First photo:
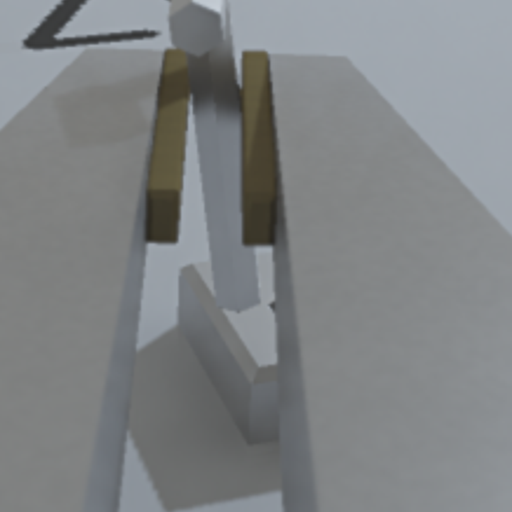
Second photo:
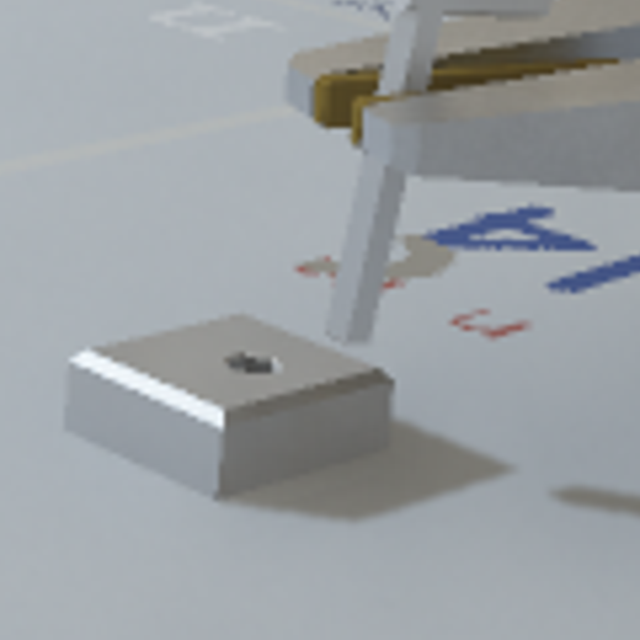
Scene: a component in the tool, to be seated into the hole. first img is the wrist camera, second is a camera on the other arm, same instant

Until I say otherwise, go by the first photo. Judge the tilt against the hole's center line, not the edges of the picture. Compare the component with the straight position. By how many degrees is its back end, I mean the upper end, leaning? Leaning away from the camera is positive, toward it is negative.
-4°
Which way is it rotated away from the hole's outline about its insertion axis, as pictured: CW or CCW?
CW
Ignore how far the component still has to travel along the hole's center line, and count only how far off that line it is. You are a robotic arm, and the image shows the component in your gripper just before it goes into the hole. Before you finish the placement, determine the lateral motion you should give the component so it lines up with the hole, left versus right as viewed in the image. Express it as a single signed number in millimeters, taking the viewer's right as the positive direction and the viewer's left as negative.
+5 mm
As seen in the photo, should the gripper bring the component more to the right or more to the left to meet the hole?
It should bring it more to the right.
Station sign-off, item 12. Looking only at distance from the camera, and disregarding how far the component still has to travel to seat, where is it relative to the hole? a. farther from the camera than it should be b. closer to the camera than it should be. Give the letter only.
b
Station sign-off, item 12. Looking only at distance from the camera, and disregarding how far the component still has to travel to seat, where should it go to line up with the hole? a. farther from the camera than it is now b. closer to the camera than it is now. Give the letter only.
a
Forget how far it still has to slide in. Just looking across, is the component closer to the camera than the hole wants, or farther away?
closer
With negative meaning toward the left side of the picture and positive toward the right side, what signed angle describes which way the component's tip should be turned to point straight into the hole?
-8°
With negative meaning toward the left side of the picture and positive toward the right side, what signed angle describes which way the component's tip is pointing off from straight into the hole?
+8°
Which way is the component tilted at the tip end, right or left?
Right
